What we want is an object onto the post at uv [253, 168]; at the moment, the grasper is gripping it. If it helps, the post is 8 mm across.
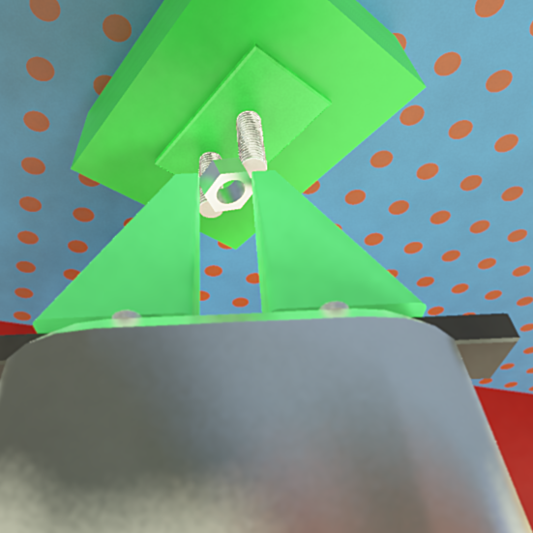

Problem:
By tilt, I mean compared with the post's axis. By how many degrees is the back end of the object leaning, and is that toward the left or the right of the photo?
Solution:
18°, toward the right.
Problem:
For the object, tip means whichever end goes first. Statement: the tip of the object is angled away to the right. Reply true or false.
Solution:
false
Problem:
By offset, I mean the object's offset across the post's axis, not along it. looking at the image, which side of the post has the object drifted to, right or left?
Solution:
left
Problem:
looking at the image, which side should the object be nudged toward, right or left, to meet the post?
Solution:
right
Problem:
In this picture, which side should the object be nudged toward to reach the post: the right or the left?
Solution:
It should be nudged toward the right.
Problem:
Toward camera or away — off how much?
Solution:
1.4 mm toward the camera.
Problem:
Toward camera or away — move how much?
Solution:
1.4 mm away from the camera.
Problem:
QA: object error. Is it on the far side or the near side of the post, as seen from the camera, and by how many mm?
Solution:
Near side, 1.4 mm
